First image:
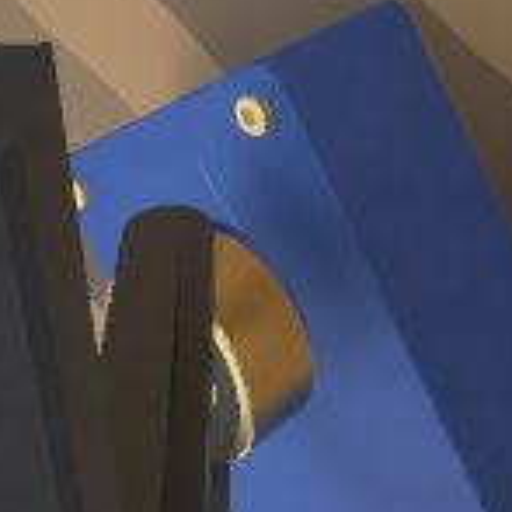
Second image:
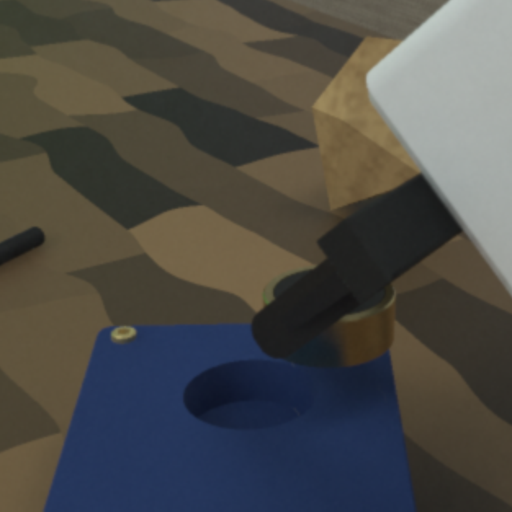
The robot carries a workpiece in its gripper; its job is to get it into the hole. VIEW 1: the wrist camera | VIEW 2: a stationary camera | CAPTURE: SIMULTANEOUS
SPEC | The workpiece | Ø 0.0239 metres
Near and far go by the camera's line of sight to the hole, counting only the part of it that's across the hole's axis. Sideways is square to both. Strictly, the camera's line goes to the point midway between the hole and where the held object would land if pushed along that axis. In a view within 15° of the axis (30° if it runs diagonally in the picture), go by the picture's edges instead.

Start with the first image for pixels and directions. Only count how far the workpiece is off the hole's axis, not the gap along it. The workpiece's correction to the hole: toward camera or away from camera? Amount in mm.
Away from camera, 14.1 mm.

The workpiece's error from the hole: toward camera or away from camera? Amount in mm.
Toward camera, 14.1 mm.
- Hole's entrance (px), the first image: (239, 304)
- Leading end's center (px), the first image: (235, 324)
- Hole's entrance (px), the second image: (250, 392)
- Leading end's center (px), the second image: (328, 335)
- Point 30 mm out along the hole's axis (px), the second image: (249, 242)
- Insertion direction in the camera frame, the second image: [-0.05, 0.95, 0.31]
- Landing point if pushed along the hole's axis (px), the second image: (328, 386)
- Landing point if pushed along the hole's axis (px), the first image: (298, 280)

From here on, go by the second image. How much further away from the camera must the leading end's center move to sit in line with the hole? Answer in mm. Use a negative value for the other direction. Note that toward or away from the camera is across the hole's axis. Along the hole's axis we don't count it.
-1.6

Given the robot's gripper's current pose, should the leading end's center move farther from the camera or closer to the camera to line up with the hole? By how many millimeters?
Closer, 1.6 mm

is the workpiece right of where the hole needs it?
yes
